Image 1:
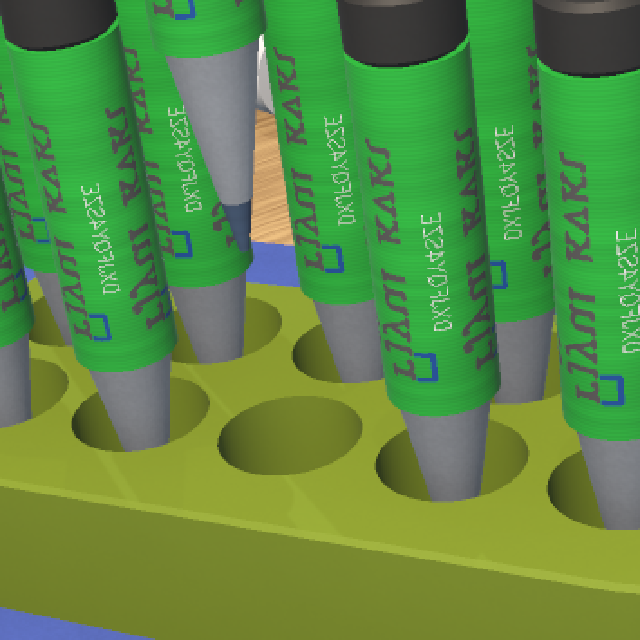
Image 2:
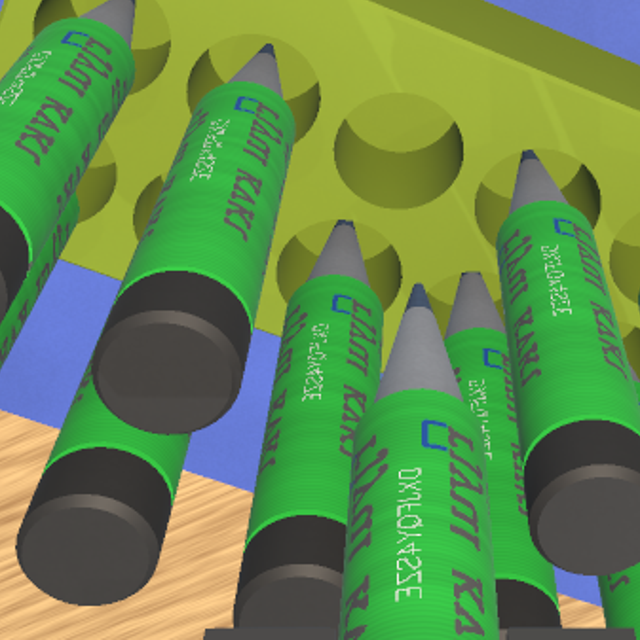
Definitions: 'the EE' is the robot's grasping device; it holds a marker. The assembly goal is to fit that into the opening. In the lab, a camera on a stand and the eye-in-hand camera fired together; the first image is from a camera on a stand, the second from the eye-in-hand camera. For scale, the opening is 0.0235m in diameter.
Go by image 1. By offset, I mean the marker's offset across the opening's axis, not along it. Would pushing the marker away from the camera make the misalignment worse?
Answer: Yes

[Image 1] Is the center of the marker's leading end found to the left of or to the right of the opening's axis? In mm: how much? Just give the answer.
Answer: left, 2 mm
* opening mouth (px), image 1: x=289, y=434
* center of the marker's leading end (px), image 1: x=244, y=249
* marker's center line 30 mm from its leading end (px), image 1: x=215, y=71
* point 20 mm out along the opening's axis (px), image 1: x=272, y=327
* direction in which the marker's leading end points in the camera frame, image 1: [0.18, 0.82, 0.55]
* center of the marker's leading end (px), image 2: x=418, y=287
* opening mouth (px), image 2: x=398, y=151
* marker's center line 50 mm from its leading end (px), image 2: x=418, y=523
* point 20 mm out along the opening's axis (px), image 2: x=397, y=207
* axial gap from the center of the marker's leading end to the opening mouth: 29 mm
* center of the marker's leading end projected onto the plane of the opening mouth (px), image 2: x=418, y=196
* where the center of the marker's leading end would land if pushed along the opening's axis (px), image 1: x=270, y=406

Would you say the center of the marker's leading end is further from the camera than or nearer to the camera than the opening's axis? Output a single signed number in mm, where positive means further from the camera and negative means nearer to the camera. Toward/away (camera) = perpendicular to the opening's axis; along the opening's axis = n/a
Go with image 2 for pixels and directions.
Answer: 9

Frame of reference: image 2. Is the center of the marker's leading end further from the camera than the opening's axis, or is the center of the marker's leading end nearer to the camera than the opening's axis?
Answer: further
